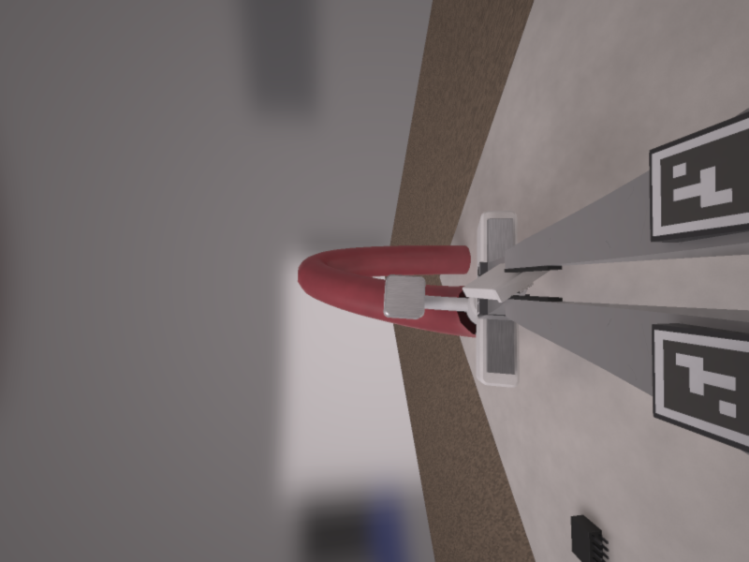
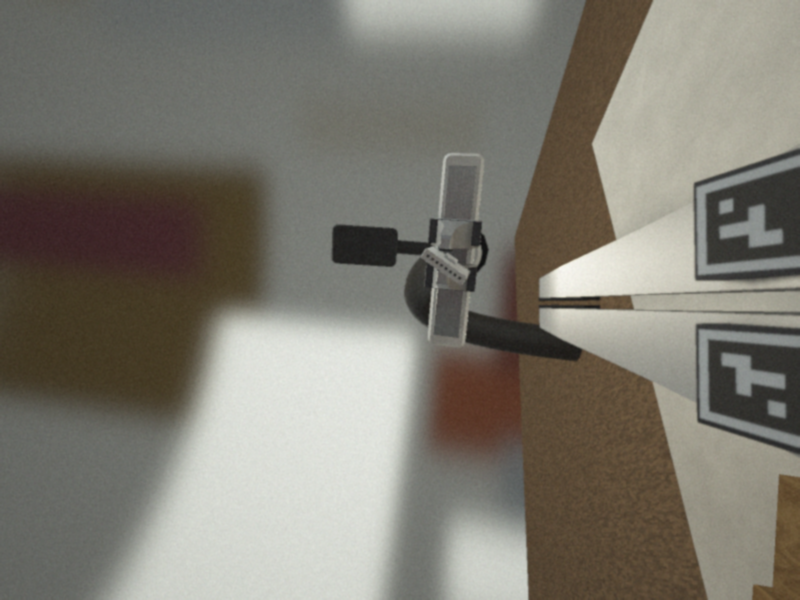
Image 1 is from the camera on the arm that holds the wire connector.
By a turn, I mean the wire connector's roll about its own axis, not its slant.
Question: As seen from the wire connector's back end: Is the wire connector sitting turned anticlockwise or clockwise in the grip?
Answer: anticlockwise
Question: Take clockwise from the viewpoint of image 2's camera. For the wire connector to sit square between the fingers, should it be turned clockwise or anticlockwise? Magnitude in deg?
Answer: 30.0 degrees anticlockwise
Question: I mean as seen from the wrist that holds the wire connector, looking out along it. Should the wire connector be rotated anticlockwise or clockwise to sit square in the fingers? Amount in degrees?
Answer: 30.0 degrees clockwise
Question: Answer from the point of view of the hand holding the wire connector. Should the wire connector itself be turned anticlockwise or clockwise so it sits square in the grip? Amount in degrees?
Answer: 30.0 degrees clockwise
